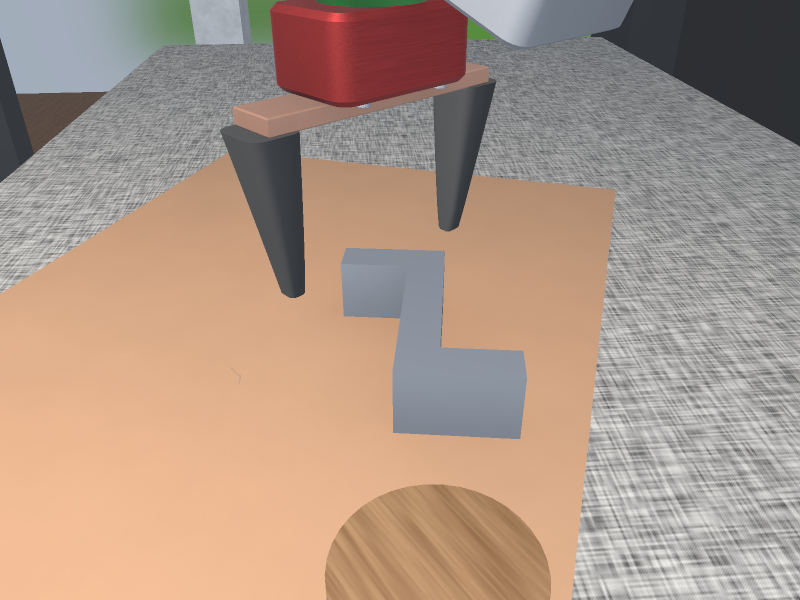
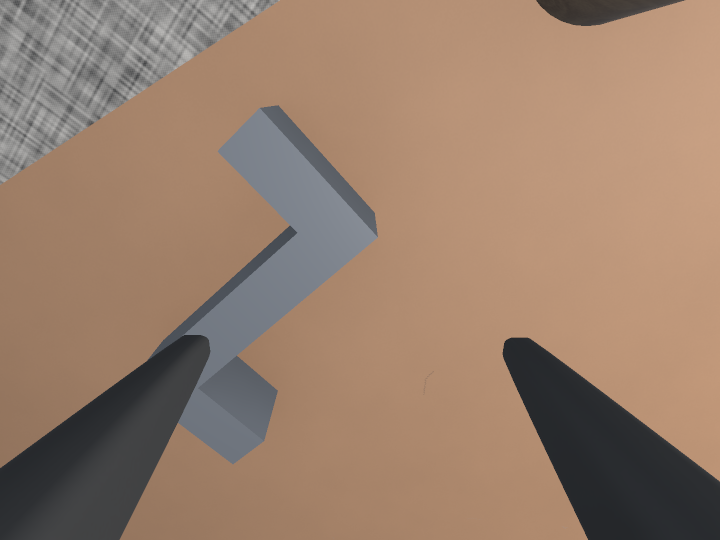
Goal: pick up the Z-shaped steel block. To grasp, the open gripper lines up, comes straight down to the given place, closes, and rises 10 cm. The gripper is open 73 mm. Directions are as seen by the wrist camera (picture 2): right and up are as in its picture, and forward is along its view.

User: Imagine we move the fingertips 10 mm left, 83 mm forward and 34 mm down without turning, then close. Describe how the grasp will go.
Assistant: A finger hits the Z-shaped steel block on the way in.
